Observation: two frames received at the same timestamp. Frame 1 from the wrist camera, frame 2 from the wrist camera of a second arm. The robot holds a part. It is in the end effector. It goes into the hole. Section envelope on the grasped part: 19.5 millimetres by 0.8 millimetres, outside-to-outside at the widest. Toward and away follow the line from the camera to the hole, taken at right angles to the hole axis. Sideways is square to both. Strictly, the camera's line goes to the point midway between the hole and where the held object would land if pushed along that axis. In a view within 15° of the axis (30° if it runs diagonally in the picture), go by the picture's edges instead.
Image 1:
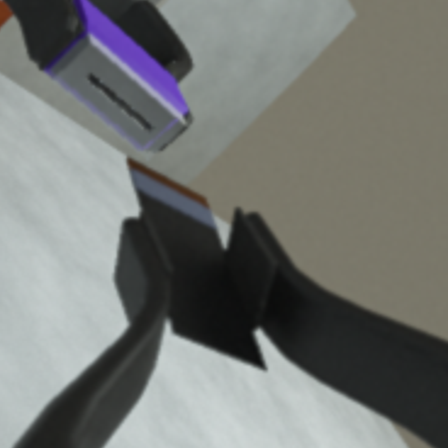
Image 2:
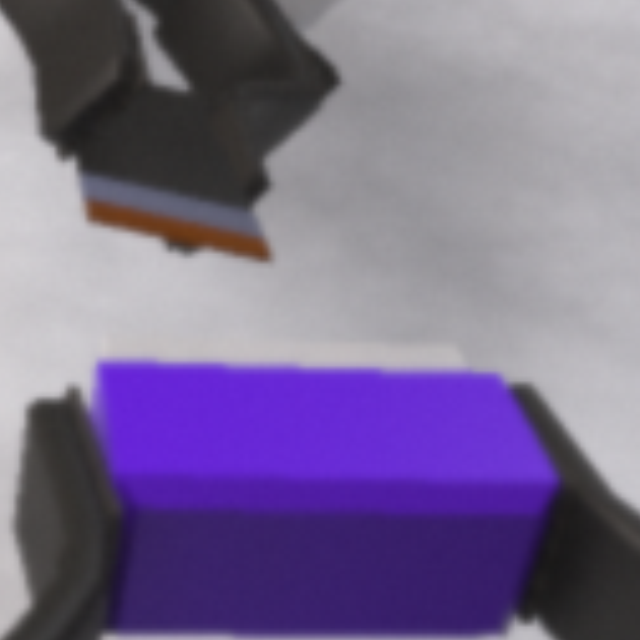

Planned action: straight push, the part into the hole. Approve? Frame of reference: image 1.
Not yet. Twist the part 11° clockwise, as seen from its rear end. Move the part 4 mm to the left and 3 mm toward the viewer. Then slide it straight in.
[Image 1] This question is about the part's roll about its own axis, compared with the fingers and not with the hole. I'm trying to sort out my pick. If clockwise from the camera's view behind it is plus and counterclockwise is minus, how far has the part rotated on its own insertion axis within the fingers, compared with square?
28°
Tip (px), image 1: [167, 179]
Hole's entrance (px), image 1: [121, 104]
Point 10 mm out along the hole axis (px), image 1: [128, 128]
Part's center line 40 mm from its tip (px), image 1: [216, 331]
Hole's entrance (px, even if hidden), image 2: [273, 402]
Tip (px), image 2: [181, 239]
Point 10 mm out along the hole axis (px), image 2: [253, 343]
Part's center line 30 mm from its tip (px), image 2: [143, 123]
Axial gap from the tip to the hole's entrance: 26 mm
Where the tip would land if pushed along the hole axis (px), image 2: [223, 378]
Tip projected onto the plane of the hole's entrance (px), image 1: [142, 110]
